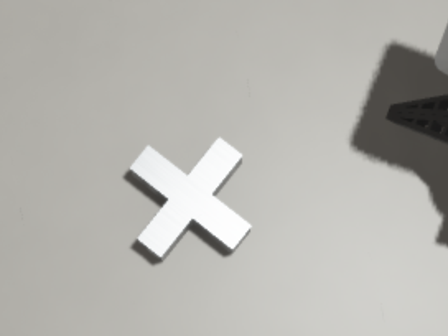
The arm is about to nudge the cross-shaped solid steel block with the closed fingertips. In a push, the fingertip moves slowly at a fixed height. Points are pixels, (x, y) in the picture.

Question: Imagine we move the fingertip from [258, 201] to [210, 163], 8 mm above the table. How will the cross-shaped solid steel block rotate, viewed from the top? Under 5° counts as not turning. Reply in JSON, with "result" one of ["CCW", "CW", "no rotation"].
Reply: {"result": "CCW"}

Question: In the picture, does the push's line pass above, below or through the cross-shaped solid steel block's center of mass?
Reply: Above it
